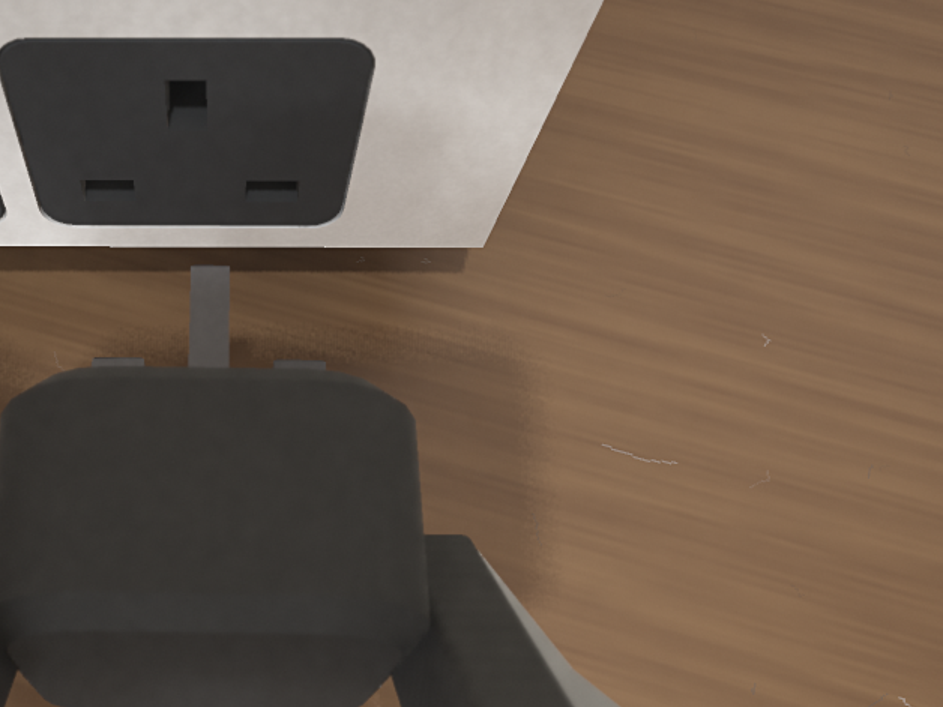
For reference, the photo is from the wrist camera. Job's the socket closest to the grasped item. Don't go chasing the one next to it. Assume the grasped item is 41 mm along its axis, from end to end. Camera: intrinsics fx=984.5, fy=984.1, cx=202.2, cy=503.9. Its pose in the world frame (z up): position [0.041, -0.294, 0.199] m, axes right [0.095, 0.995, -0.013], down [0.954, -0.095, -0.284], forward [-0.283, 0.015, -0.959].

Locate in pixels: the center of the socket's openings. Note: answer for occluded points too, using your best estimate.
(188, 146)
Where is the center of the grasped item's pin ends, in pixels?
(209, 322)
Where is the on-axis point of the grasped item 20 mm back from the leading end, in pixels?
(207, 483)
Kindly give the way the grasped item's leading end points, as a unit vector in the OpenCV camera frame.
[0.02, -0.93, 0.37]
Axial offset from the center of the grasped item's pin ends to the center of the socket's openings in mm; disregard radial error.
26.1 mm
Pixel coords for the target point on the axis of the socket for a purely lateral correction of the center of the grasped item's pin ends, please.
(184, 335)
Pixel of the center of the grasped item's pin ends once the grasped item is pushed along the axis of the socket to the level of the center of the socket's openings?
(211, 128)
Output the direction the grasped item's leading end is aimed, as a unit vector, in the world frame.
[-0.99, 0.11, -0.09]
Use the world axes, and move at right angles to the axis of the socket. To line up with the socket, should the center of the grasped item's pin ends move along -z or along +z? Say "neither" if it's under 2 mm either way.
-z
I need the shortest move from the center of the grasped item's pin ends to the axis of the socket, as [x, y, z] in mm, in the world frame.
[-0.3, -2.9, -3.4]
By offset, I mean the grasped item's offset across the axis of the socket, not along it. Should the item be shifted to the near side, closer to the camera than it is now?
No
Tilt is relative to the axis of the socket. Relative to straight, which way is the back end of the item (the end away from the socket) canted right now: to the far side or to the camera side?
Camera side
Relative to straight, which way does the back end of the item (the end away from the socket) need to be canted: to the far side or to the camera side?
Far side
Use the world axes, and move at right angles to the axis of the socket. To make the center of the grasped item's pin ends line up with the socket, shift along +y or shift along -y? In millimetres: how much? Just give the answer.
2.9 mm -y
